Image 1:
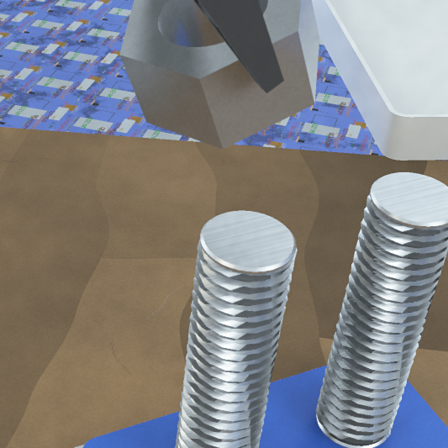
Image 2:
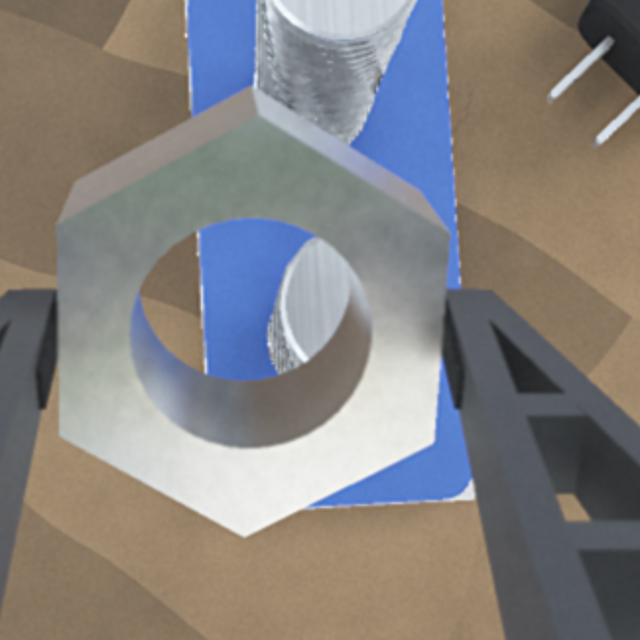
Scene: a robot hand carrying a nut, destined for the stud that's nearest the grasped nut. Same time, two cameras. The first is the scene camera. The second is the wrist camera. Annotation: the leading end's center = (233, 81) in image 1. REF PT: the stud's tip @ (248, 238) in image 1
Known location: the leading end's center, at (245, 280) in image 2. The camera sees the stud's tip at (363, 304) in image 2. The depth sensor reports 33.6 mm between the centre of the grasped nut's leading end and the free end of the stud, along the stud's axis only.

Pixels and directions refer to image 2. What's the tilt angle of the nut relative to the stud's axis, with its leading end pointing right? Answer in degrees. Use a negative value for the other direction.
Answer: -1.6

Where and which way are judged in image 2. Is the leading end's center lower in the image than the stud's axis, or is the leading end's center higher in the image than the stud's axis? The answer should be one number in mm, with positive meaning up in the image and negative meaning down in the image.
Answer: -0.2

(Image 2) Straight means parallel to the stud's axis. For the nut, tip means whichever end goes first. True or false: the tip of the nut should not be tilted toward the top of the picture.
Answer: True

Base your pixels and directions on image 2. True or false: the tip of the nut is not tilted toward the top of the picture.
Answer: False
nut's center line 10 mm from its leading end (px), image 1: (223, 47)
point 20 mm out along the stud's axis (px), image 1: (258, 169)
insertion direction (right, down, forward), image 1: [-0.06, 0.78, 0.62]
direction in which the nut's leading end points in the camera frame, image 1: [0.28, 0.64, 0.72]
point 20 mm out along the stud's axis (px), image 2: (378, 290)
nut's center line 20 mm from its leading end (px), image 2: (251, 335)
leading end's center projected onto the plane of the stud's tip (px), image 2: (244, 305)
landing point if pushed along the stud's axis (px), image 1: (219, 198)

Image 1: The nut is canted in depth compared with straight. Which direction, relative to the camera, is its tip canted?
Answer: Away from the camera

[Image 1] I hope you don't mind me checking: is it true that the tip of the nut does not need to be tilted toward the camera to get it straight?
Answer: No

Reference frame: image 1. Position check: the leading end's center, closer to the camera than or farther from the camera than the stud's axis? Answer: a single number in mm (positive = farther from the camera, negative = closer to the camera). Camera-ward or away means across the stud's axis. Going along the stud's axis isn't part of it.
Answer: 14.3

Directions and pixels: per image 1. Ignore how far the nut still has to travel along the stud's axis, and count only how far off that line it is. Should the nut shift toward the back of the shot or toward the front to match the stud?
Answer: Toward the front
